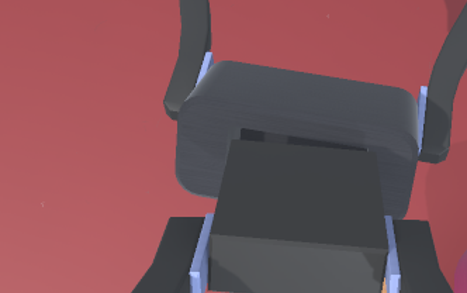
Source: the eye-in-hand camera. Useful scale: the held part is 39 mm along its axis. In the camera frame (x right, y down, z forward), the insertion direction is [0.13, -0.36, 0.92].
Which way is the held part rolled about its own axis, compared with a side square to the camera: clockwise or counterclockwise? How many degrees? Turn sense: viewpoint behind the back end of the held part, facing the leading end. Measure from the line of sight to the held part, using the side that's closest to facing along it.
clockwise, 3°

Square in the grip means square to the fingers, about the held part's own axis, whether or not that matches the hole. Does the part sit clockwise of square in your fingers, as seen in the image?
Yes

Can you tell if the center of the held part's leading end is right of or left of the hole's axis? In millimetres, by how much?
right, 2.0 mm

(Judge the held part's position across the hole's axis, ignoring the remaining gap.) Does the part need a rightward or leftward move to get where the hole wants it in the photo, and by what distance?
Leftward, 2.0 mm

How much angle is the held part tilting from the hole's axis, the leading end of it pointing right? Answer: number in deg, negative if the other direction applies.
-7

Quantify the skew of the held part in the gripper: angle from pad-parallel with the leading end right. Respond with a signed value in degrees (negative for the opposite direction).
0

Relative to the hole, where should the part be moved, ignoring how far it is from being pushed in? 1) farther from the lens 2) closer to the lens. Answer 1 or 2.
1

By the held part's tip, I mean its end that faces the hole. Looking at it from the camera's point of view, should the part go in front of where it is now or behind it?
behind

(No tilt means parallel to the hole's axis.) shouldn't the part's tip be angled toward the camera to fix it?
no

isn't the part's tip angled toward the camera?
yes

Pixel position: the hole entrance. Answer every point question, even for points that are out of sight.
[294, 163]

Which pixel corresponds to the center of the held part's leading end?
[301, 168]

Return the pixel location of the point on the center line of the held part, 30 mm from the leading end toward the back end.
[297, 245]

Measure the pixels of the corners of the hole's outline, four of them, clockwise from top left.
[228, 125], [368, 149], [360, 200], [224, 176]

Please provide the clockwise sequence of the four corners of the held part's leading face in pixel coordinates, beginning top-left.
[234, 140], [372, 152], [366, 196], [232, 184]

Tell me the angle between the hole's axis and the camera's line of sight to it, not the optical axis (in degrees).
29°

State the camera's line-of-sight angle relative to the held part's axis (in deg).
31°

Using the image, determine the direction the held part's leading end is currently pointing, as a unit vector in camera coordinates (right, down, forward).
[0.01, -0.42, 0.91]

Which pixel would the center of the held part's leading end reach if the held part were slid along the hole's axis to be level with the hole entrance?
[304, 157]

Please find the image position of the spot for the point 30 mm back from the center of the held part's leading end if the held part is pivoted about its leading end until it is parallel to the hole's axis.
[281, 236]
